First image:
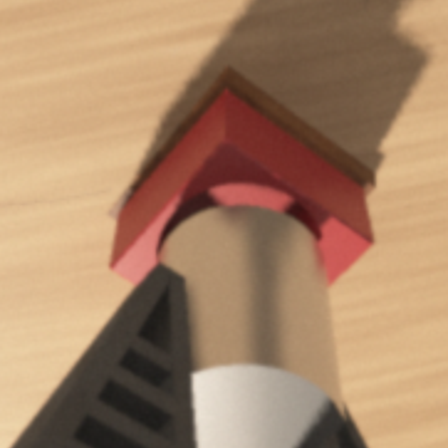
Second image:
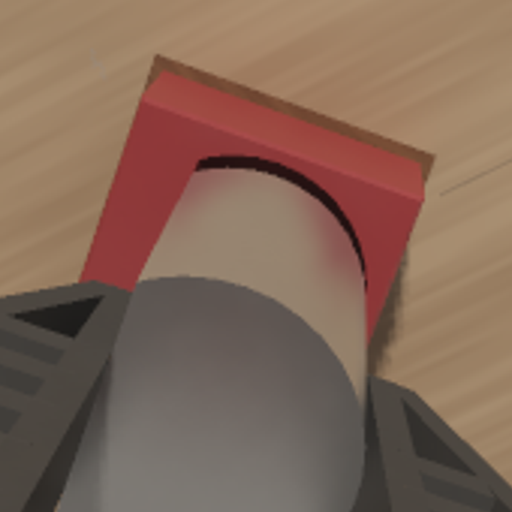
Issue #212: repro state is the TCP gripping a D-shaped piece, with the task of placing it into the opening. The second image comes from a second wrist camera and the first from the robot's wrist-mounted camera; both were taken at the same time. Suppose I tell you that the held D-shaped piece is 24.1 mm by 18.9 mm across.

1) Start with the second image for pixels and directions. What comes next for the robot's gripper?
It's lined up and straight, so guide it straight in.
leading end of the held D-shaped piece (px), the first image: (241, 278)
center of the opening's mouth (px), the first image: (241, 257)
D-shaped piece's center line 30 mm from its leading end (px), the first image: (242, 422)
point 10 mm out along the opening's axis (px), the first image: (241, 298)
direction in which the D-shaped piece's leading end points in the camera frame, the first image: [-0.02, -0.43, 0.90]
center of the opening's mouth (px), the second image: (235, 283)
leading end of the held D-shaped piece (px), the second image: (230, 299)
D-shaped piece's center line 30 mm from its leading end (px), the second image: (194, 424)
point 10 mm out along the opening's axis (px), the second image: (225, 316)
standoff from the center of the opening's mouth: 5 mm
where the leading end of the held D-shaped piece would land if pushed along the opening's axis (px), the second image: (235, 283)
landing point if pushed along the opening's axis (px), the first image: (240, 257)
